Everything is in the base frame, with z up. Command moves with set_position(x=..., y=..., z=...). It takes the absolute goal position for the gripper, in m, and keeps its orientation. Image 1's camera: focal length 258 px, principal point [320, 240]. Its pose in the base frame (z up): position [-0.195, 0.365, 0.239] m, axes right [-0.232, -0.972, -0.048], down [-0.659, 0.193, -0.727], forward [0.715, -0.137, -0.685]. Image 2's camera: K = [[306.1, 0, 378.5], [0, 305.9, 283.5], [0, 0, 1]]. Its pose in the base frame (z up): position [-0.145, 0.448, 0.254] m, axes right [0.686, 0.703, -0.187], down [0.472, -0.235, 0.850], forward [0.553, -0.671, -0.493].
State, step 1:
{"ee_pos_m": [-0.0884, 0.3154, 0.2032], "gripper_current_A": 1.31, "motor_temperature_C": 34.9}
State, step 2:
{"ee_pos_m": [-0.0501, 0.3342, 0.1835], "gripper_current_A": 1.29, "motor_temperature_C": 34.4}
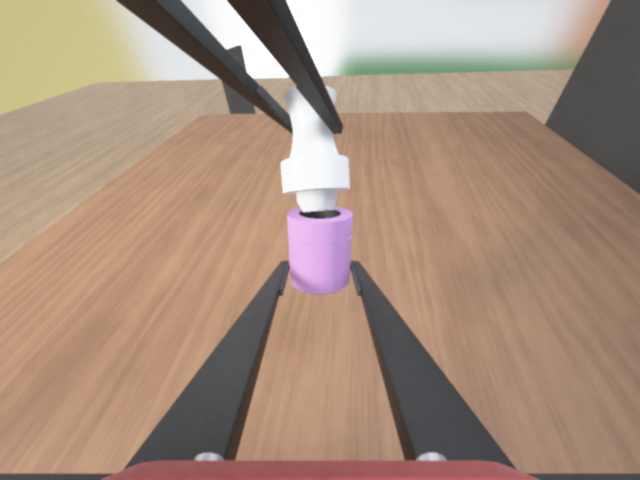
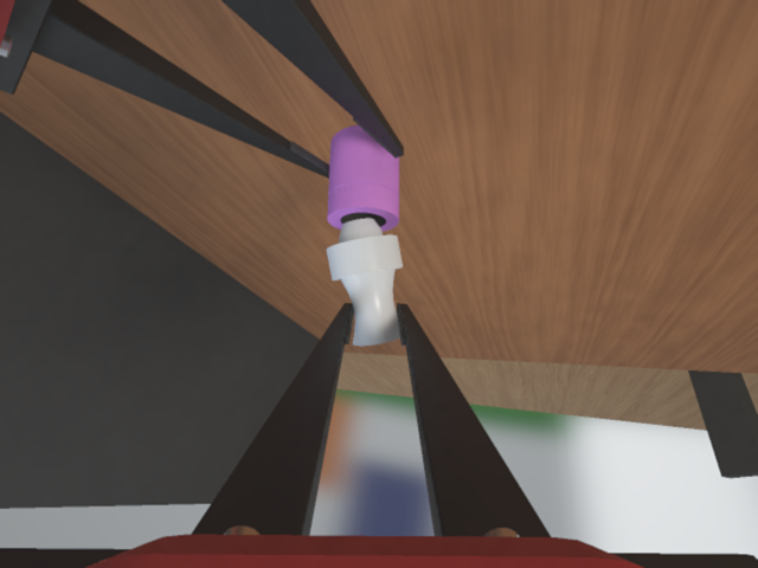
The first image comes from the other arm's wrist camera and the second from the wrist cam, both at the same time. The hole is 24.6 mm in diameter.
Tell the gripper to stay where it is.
set_position(x=-0.0501, y=0.3342, z=0.1835)
